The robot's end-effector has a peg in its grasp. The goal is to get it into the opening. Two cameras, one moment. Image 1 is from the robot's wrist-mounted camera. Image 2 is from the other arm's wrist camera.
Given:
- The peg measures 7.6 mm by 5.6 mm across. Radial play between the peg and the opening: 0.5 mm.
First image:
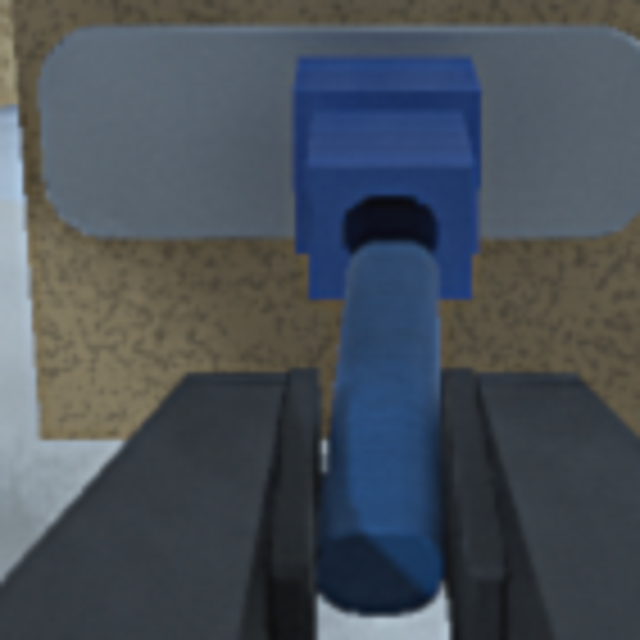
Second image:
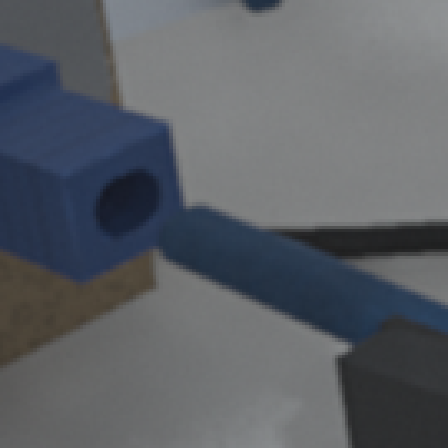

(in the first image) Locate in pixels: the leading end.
(393, 273)
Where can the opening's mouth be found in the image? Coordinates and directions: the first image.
(390, 232)
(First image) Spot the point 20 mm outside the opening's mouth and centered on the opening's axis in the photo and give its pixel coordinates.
(394, 298)
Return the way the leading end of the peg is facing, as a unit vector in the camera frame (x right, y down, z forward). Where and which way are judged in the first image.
[0.03, -0.38, 0.92]
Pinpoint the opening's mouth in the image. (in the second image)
(128, 203)
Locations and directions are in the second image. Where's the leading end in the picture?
(186, 233)
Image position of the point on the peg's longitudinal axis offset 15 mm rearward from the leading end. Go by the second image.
(281, 274)
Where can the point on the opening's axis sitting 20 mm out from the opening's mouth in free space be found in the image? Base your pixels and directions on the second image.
(253, 249)
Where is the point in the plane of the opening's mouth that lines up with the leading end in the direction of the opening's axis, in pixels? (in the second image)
(131, 212)
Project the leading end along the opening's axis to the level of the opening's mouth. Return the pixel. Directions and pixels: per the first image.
(391, 244)
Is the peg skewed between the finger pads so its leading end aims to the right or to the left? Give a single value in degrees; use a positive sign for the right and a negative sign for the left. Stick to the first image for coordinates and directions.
2
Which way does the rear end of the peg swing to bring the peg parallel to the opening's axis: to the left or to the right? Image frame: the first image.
Right
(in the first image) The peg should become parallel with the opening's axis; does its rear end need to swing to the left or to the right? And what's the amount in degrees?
Right, 2 degrees
